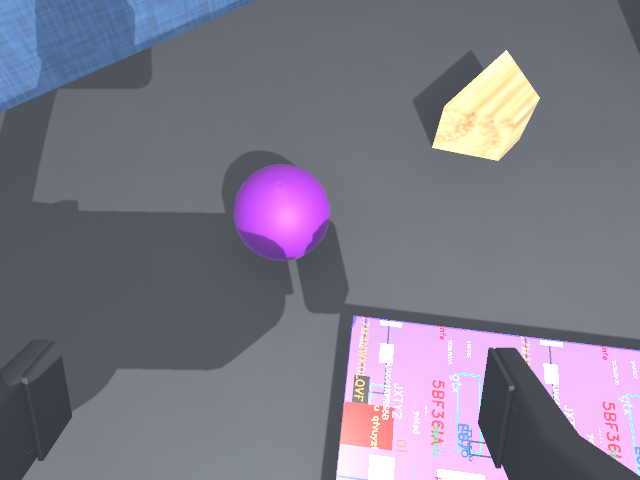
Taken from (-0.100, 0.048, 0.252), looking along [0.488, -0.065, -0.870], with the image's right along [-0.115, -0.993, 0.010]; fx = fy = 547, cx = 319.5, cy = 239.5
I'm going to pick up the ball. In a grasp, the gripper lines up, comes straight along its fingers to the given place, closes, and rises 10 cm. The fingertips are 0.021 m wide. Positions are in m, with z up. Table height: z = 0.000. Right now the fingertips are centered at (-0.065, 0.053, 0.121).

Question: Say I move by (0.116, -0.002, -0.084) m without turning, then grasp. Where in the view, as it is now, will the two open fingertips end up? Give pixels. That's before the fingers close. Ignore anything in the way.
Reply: (166, 185) and (375, 189)

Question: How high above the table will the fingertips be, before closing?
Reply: 0.037 m

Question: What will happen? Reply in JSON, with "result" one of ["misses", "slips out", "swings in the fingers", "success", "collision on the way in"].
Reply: {"result": "success"}

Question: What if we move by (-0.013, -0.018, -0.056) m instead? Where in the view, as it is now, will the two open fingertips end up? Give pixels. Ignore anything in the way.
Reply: (189, 459) and (501, 464)
